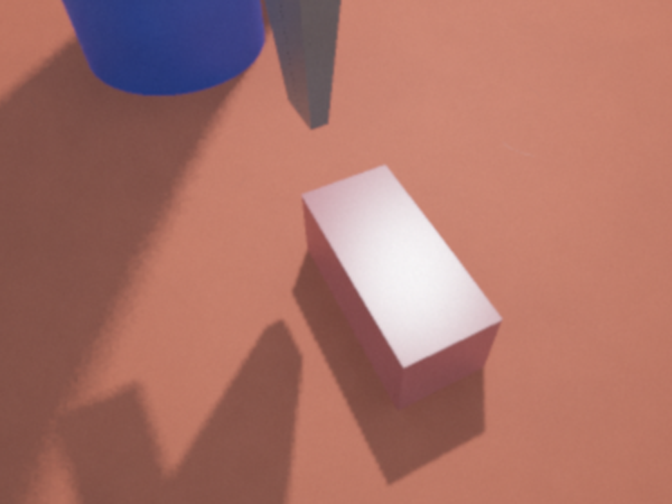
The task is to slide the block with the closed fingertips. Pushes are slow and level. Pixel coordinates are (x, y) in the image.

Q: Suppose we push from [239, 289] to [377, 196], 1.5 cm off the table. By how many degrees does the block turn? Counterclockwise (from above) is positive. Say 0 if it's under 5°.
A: -40
